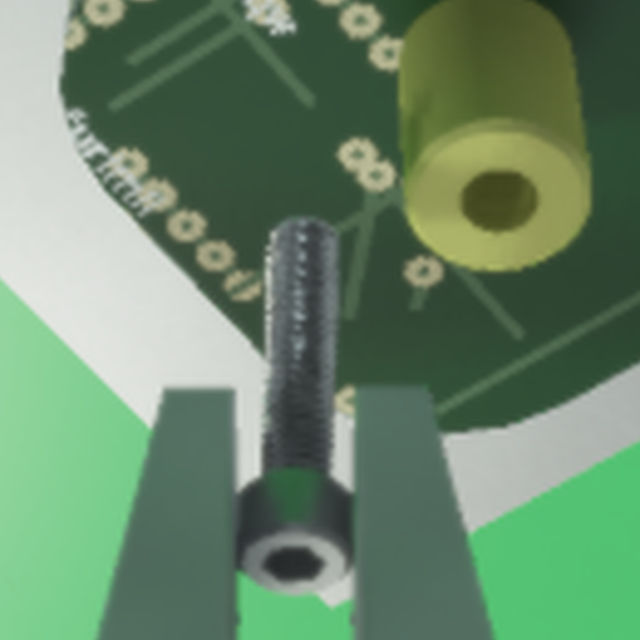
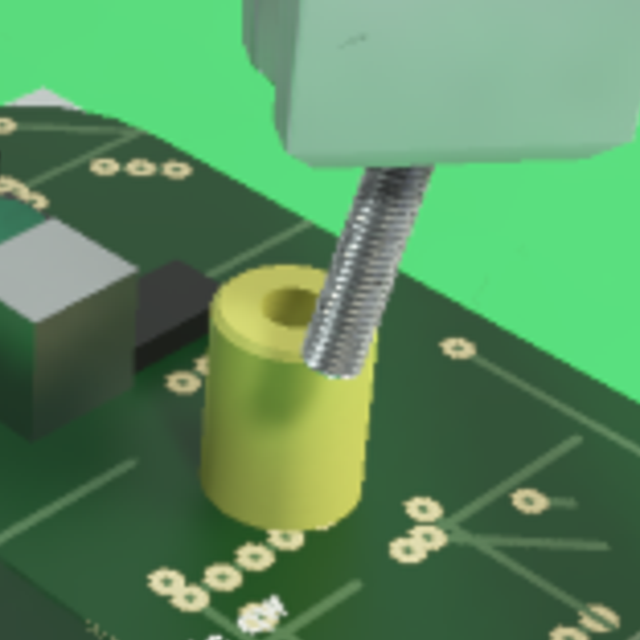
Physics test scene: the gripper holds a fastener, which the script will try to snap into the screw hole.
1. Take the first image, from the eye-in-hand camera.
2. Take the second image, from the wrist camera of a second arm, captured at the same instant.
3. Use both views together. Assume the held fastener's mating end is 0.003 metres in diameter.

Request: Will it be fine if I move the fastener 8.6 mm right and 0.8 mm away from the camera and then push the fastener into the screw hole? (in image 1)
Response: Not yet. Swing the fastener's back end 2 degrees right and 11 degrees towards the camera, pivoting on its tip. Then make that move, and guide it straight in.

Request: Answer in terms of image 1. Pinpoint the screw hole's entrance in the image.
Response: (499, 201)

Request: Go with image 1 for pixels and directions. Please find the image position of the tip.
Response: (304, 237)

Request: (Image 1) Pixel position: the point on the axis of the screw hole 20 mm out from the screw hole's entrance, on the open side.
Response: (530, 514)

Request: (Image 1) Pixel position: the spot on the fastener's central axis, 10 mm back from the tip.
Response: (298, 423)

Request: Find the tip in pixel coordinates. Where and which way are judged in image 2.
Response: (330, 361)

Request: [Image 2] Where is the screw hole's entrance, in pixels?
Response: (295, 307)

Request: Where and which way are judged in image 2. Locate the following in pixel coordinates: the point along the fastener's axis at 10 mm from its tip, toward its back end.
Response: (392, 185)

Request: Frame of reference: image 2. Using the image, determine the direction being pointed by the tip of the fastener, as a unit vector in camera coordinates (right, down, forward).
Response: [-0.21, 0.86, 0.46]

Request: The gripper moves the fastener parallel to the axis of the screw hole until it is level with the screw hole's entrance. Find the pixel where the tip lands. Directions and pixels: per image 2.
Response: (325, 413)

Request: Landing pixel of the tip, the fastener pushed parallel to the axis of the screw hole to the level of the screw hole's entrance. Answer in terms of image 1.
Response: (304, 195)
